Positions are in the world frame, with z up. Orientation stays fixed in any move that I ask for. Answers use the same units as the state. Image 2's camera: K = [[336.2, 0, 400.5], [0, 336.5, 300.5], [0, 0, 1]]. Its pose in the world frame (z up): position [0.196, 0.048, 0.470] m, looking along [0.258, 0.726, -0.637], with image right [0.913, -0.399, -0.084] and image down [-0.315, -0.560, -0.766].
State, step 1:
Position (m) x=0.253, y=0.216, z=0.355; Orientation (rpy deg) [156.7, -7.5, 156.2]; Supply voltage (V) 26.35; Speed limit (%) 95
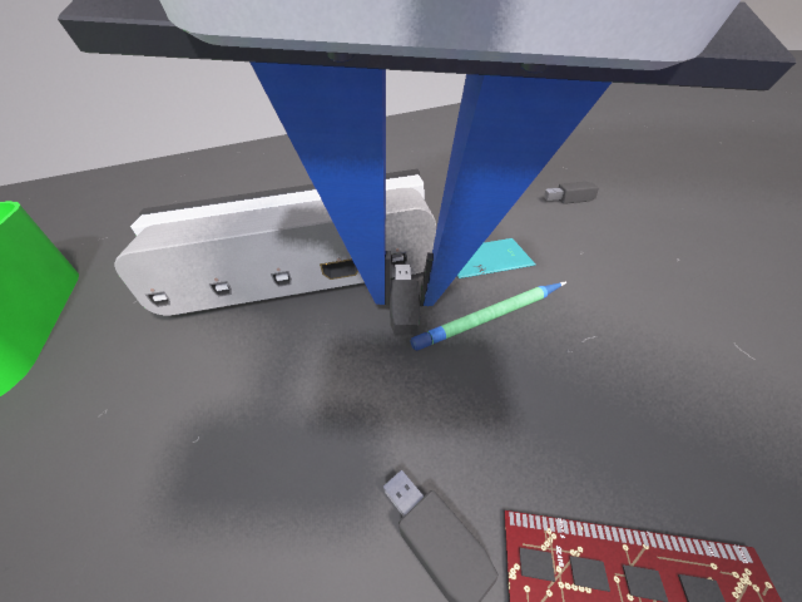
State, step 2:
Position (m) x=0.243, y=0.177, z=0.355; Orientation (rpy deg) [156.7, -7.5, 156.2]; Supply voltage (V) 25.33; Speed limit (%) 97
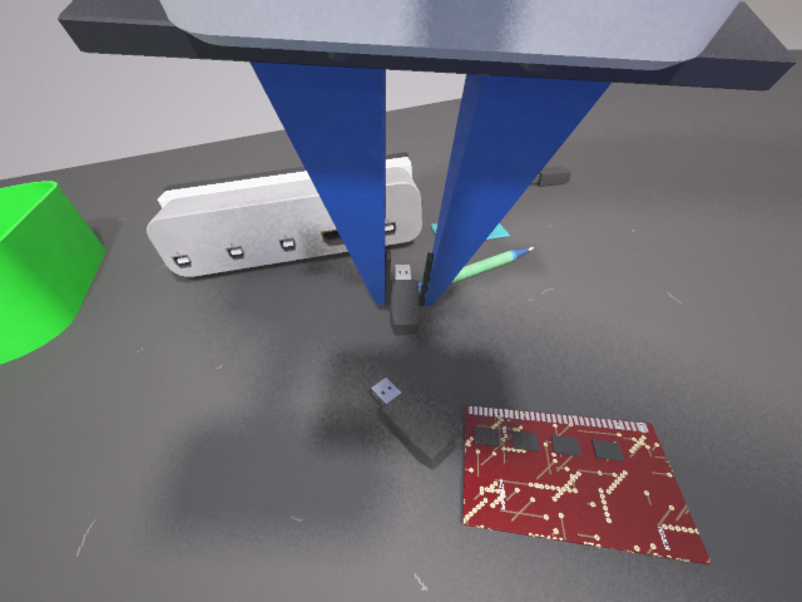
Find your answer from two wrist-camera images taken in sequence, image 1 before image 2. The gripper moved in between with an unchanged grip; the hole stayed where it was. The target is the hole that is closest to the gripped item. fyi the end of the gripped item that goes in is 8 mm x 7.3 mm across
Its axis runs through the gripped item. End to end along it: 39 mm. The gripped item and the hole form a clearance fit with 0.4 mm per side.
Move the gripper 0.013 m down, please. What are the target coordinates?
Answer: x=0.243, y=0.177, z=0.342
